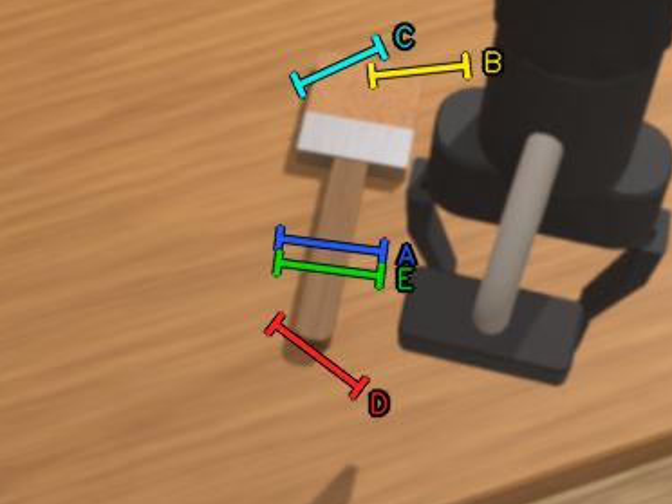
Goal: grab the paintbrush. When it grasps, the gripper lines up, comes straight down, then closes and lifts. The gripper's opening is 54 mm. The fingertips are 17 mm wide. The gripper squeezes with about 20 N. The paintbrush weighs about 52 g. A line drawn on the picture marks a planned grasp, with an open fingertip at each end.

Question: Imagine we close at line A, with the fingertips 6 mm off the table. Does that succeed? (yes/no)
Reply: yes
